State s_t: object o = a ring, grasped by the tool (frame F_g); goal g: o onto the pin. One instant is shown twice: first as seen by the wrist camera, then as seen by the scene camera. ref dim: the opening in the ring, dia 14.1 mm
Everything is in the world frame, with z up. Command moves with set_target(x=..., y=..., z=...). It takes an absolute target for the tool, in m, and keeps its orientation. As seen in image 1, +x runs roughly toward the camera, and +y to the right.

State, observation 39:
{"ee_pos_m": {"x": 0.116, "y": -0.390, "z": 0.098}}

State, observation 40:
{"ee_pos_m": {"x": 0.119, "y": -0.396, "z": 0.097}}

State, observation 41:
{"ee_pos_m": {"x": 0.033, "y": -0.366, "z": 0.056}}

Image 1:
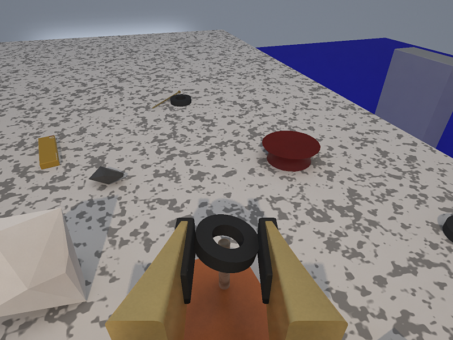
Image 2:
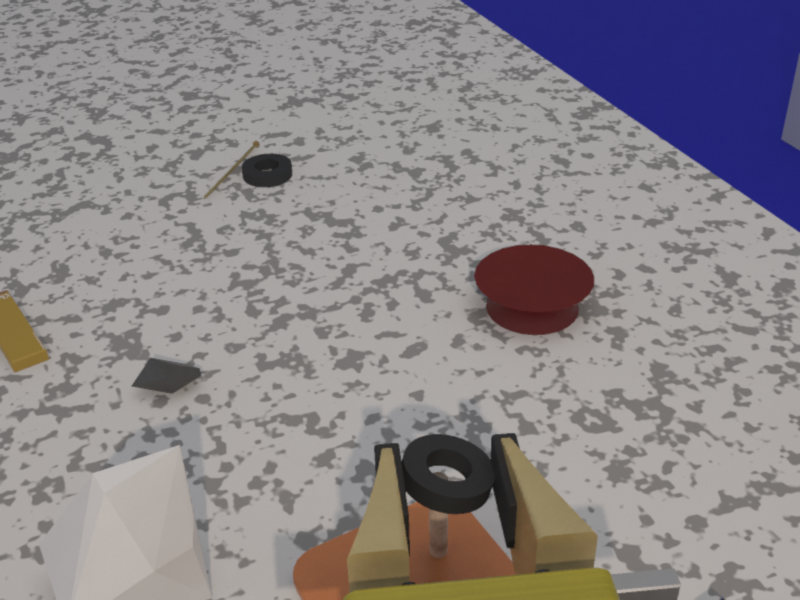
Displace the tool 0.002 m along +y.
set_target(x=0.033, y=-0.364, z=0.056)

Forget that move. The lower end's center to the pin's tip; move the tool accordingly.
set_target(x=0.021, y=-0.367, z=0.046)
